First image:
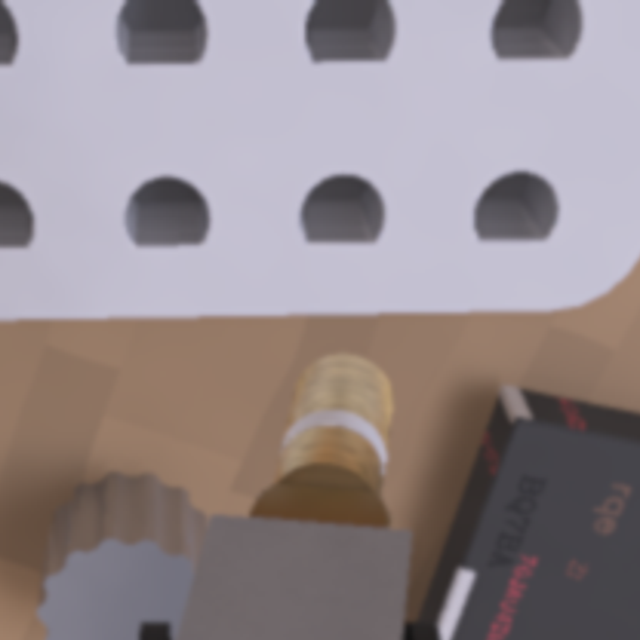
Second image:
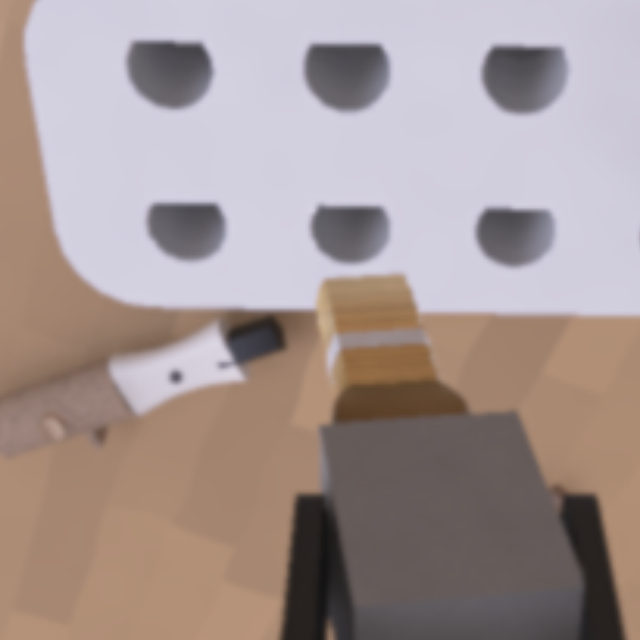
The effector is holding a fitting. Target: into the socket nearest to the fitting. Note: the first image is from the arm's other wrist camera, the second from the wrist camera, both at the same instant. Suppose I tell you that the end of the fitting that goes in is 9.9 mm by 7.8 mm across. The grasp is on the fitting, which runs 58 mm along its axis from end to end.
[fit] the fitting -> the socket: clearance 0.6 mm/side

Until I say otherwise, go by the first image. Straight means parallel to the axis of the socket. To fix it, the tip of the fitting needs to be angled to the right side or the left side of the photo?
It needs to be angled to the left side.
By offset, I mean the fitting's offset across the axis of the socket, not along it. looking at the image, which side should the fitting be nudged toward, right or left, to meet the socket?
right
